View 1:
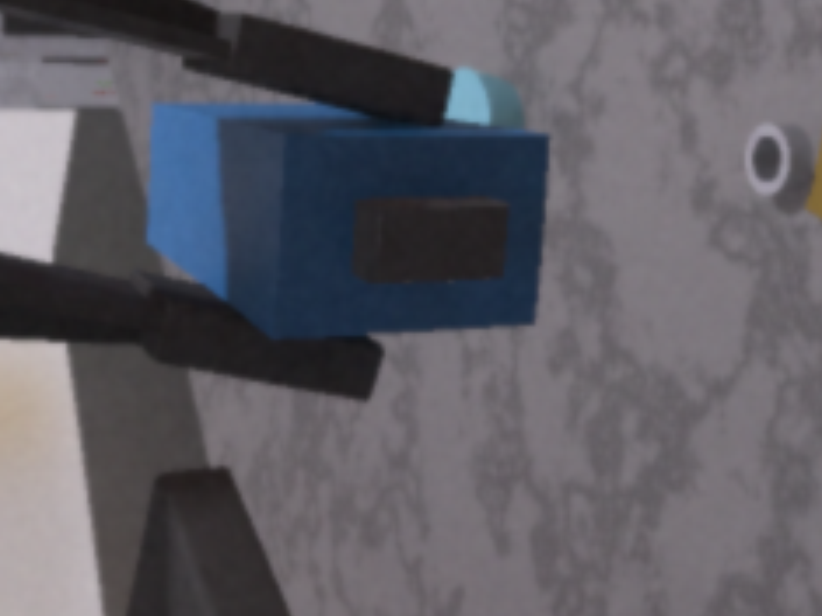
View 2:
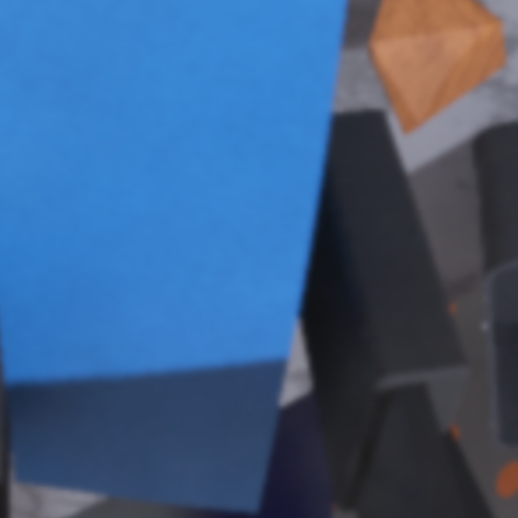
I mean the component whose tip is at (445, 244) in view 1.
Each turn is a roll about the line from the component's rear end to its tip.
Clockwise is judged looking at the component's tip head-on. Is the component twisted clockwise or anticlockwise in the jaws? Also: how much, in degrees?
anticlockwise, 12.3°
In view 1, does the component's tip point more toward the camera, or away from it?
toward
